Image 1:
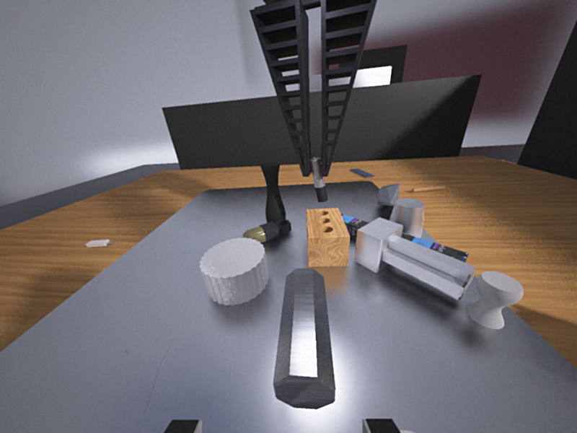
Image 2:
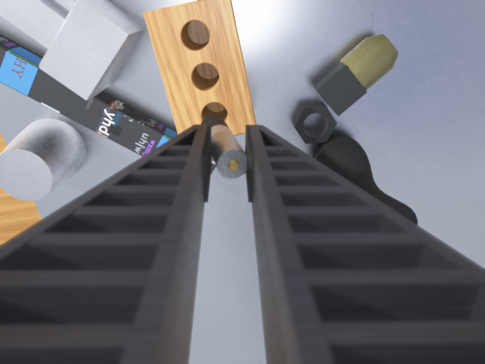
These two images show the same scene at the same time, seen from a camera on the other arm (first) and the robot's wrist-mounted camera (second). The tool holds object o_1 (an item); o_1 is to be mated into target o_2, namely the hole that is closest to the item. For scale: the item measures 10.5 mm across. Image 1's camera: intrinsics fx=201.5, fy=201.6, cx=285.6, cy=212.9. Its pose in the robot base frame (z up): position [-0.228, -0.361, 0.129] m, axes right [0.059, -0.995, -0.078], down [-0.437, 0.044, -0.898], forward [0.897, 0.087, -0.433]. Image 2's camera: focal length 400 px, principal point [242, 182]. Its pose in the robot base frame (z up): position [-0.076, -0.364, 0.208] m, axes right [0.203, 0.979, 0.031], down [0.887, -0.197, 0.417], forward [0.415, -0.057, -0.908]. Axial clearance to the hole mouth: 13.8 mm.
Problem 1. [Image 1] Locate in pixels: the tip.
[322, 200]

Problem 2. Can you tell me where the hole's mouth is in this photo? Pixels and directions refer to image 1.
[322, 212]

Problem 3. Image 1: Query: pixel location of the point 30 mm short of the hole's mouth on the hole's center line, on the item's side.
[322, 186]

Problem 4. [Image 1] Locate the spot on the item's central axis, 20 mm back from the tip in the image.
[319, 182]

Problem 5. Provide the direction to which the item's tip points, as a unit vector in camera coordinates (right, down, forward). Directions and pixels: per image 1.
[0.25, 0.89, 0.38]

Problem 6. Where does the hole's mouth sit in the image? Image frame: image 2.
[214, 115]

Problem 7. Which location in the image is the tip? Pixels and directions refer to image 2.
[212, 126]

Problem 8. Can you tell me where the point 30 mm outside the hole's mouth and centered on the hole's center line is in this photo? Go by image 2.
[212, 136]

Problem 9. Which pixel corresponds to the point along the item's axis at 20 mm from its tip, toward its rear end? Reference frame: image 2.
[220, 141]

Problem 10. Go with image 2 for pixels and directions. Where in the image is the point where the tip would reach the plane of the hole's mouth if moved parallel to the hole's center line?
[214, 117]

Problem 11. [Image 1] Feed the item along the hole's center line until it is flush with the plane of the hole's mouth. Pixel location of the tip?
[322, 212]

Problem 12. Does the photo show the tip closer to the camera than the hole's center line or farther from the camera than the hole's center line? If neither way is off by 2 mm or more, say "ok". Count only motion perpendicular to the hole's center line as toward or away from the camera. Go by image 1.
ok

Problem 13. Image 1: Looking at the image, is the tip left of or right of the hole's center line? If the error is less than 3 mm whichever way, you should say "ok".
ok

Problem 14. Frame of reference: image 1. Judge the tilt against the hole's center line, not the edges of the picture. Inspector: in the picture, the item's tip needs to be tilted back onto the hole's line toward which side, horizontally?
Left
